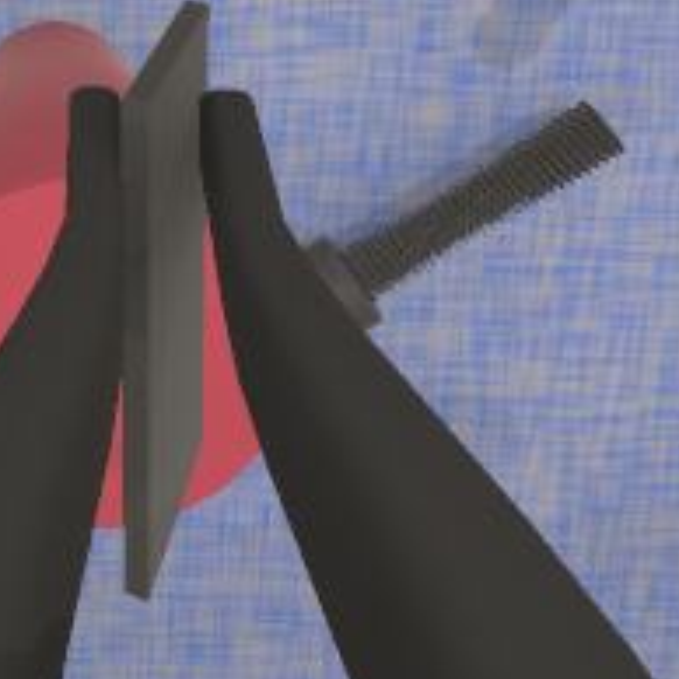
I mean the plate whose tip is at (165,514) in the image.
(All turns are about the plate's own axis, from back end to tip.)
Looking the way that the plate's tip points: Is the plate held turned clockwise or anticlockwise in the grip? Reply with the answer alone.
Clockwise

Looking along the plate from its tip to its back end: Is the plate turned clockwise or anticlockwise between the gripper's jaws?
Anticlockwise
